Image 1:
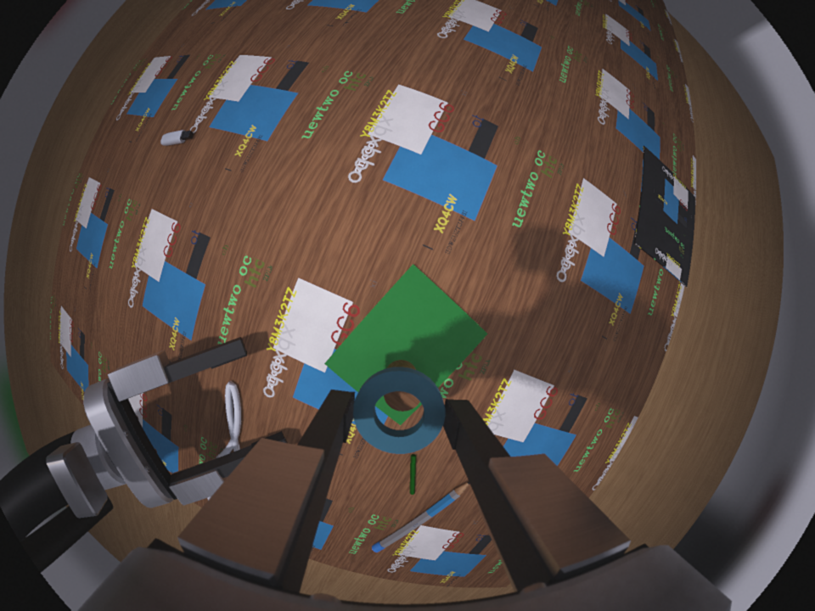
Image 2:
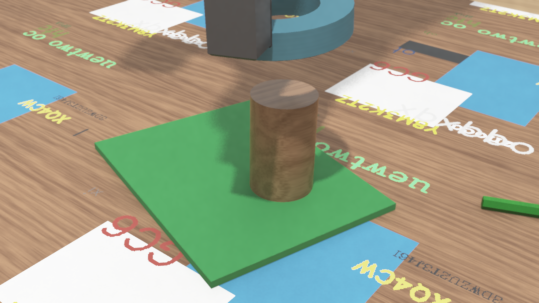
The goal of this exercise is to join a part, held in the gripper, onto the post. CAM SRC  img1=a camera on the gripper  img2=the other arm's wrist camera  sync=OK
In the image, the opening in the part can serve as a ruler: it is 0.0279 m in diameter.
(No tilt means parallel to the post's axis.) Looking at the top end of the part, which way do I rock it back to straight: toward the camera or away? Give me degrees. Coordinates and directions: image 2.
Away from the camera, 3°
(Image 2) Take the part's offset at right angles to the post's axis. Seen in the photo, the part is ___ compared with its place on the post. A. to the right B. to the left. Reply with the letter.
B
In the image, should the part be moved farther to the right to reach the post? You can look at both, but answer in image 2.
Yes
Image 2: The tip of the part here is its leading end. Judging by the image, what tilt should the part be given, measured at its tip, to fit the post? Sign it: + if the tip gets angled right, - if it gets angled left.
-4°
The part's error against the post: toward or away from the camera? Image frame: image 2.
Toward
